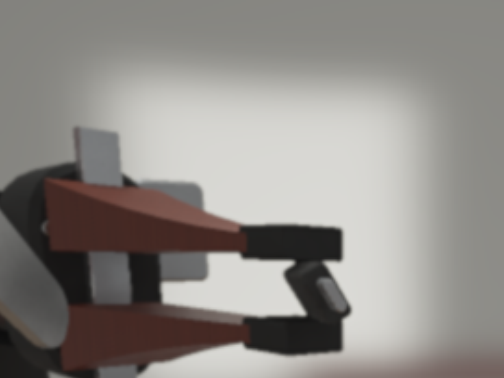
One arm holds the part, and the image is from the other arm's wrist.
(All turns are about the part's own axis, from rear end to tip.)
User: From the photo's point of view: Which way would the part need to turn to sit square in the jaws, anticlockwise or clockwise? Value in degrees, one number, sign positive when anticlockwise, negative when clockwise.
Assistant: -32

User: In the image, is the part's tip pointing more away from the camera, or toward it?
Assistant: toward
